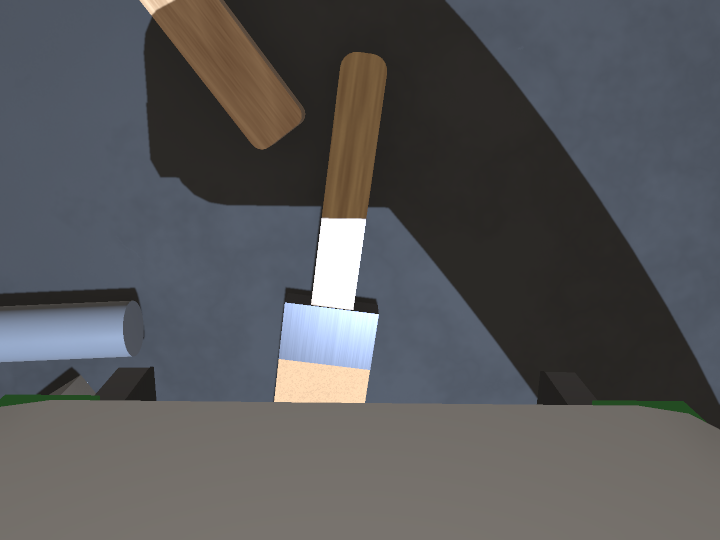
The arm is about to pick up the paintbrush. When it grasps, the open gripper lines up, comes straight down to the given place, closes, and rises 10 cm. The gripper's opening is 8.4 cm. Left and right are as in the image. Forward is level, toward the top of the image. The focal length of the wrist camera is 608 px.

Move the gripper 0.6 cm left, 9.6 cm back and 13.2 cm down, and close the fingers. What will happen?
It's held firmly, and lifts cleanly.

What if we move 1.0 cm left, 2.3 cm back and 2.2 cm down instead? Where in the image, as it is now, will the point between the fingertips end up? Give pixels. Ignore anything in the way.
(309, 429)

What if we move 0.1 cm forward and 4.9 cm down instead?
(348, 308)

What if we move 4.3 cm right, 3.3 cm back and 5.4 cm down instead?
(482, 403)

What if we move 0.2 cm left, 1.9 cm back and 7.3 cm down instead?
(344, 342)
